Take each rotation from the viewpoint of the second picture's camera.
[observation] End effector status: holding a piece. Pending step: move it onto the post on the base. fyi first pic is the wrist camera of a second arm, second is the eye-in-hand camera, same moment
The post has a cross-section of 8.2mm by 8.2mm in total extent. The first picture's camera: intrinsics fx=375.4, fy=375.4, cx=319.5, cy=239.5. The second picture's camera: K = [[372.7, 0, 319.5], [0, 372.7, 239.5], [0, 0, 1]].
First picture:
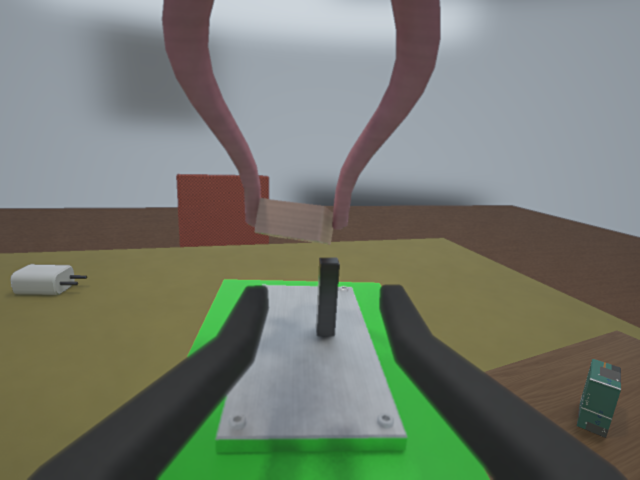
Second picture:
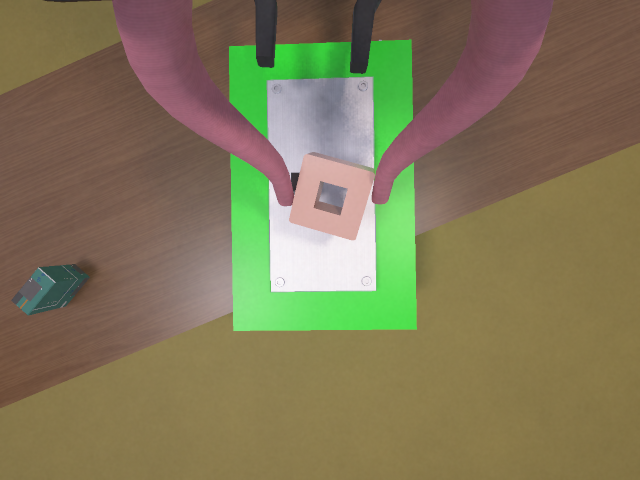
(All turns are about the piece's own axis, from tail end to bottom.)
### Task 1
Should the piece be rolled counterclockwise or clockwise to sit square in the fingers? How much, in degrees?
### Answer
counterclockwise, 16 degrees
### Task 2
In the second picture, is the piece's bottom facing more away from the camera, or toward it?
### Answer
away
